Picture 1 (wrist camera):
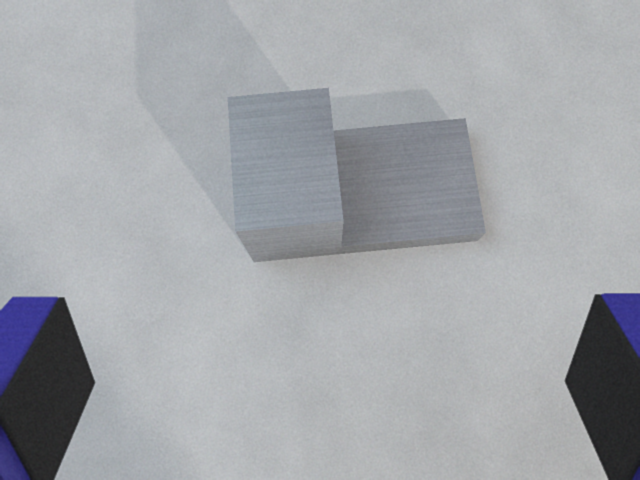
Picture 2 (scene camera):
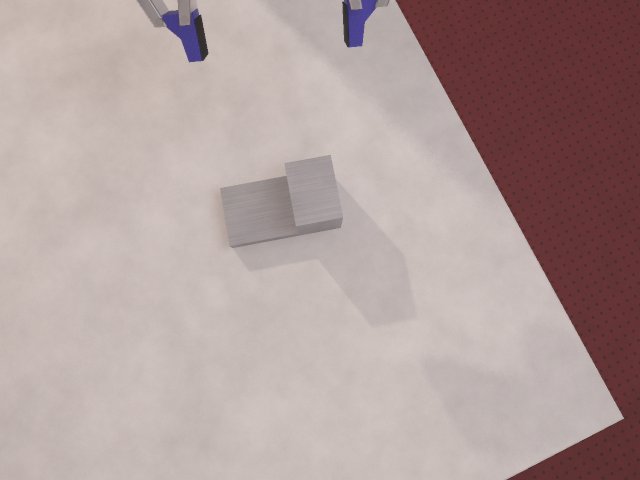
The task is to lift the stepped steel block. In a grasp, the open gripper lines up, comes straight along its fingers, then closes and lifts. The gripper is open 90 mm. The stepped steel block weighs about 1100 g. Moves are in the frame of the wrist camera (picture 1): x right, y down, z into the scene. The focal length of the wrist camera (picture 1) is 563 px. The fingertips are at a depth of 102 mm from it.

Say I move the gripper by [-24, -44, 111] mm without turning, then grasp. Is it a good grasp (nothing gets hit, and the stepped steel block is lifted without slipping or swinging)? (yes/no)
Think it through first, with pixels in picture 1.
Open fingertips: [142, 173] and [379, 171]
Their height above the table: 40 mm
Way in: clear.
The fingers overlap it by 26 mm from their tips.
Width at the pads: 38 mm
Once gripped, the pads press on it head-on.
Weight: about 1100 g
Center of mass: [324, 183]
The pads can hold that.
Answer: yes

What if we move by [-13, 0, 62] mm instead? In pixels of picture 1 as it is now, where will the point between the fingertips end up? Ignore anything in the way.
[279, 303]

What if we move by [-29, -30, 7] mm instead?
[178, 181]

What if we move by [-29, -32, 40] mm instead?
[212, 184]
